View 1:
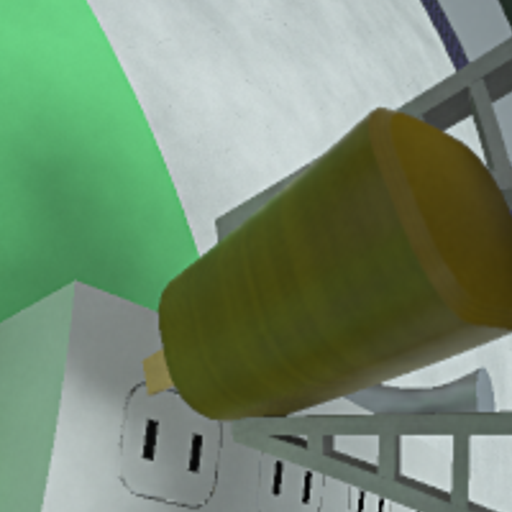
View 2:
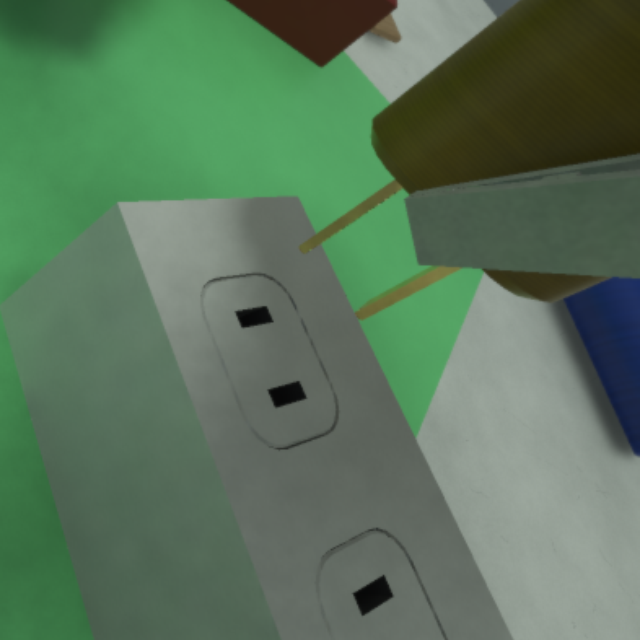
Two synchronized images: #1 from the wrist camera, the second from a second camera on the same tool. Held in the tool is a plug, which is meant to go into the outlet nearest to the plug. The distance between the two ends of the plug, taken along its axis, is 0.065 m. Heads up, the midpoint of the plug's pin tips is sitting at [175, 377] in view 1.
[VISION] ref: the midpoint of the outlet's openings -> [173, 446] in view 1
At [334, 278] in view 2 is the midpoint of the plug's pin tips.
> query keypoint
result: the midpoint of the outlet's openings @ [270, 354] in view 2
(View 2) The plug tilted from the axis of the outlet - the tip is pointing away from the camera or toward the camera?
toward
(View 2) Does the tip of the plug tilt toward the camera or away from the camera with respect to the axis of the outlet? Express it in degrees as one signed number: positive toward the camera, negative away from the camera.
6
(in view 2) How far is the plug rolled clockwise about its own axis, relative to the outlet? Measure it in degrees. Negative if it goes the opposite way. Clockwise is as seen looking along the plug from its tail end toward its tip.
-15
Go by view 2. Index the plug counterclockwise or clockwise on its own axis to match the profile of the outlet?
clockwise
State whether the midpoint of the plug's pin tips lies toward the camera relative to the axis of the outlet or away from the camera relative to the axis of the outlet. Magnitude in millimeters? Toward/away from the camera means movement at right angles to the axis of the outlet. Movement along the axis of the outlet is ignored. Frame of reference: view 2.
away, 11.5 mm
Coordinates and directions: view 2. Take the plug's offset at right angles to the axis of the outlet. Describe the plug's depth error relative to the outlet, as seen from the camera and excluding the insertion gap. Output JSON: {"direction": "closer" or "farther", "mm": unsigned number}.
{"direction": "farther", "mm": 11.5}
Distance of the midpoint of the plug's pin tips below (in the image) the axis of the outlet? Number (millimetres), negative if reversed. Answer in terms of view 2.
-7.2
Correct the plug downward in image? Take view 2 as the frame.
Yes
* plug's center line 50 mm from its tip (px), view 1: [380, 268]
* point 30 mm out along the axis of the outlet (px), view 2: [488, 278]
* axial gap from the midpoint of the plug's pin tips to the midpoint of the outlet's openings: 8.1 mm
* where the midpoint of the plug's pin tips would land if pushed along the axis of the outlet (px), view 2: [291, 297]
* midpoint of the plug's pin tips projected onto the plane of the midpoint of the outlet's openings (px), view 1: [148, 383]
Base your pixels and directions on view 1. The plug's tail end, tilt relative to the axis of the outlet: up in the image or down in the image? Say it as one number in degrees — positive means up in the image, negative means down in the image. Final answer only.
7
